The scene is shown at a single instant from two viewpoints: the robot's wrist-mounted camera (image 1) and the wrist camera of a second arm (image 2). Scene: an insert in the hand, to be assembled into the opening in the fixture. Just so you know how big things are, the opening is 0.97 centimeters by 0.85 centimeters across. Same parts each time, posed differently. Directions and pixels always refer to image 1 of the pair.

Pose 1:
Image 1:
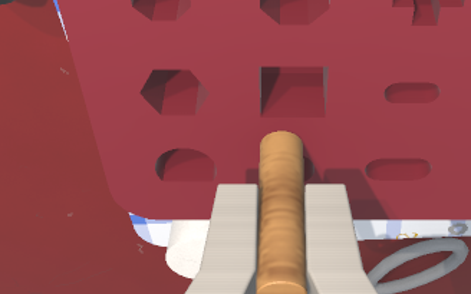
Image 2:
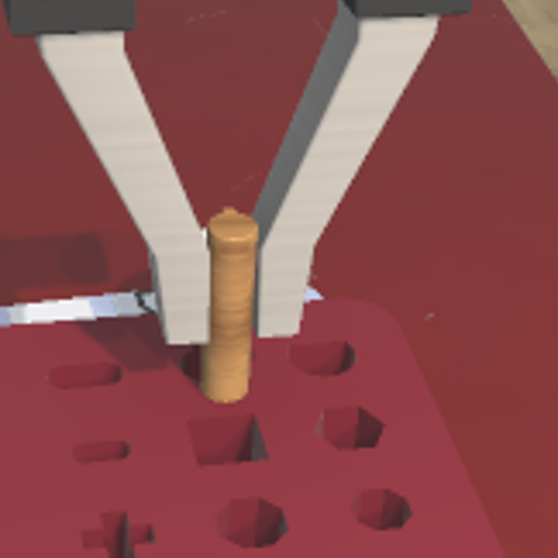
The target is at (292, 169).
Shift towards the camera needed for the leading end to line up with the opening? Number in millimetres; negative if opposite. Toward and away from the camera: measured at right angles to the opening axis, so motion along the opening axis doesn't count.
-7
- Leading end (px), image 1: (281, 145)

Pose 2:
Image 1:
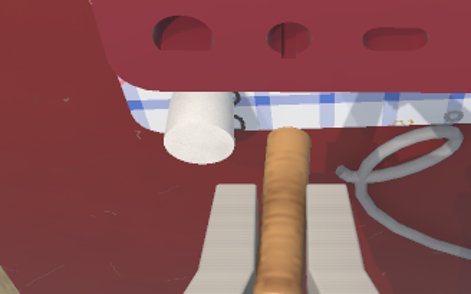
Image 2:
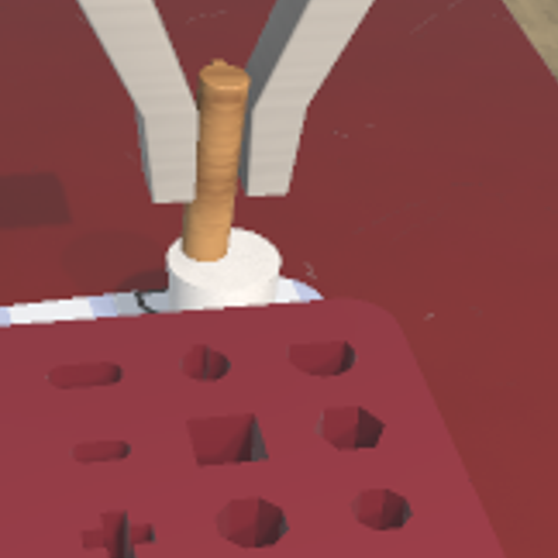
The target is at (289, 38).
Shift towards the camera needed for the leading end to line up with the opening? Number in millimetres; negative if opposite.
5
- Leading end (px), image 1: (289, 139)

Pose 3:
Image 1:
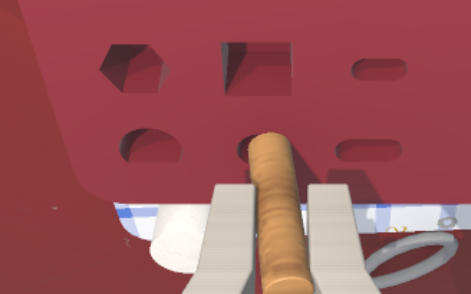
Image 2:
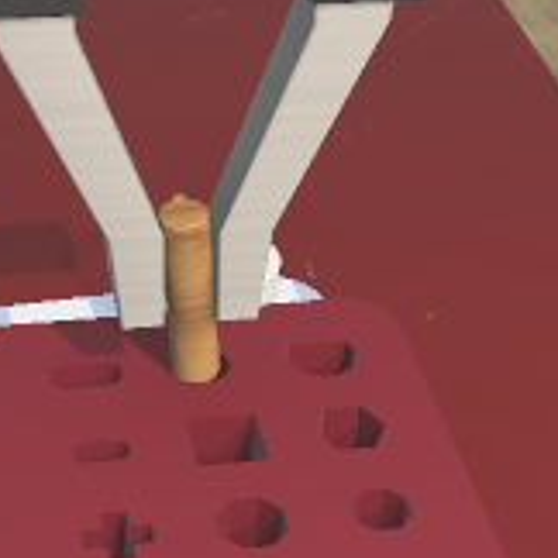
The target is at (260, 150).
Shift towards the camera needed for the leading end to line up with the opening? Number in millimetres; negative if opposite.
-1
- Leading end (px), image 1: (269, 147)

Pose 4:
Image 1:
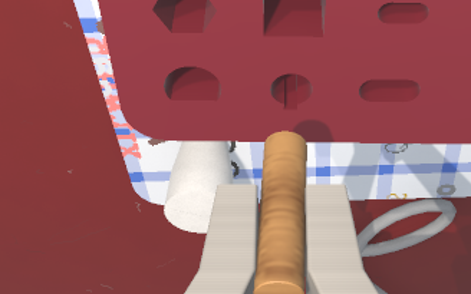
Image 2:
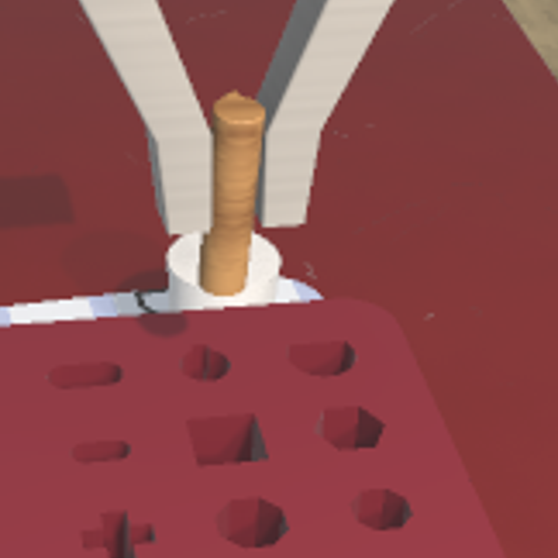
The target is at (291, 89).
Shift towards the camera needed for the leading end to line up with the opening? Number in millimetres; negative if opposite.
-4
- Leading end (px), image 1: (285, 145)

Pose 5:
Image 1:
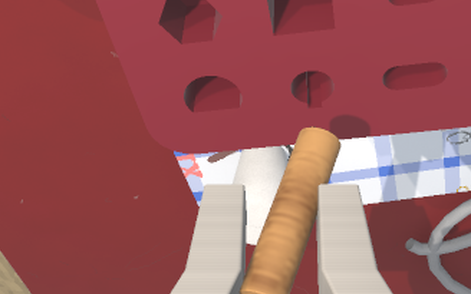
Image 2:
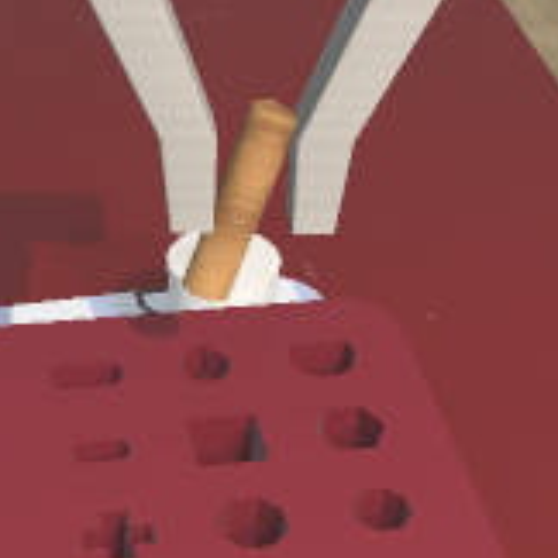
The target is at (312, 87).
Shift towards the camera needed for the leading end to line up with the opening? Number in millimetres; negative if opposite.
-3
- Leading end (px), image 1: (320, 139)
